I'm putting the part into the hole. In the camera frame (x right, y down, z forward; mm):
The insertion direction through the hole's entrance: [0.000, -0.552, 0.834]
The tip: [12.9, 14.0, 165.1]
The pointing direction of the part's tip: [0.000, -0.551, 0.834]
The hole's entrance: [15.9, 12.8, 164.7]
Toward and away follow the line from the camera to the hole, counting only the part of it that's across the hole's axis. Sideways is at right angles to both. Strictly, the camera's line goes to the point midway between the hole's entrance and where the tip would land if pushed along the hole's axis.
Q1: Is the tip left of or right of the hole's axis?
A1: left
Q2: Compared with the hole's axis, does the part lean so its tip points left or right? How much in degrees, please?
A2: 0°
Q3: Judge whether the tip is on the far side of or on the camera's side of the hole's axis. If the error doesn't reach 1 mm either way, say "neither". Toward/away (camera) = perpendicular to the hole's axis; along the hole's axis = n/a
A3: neither
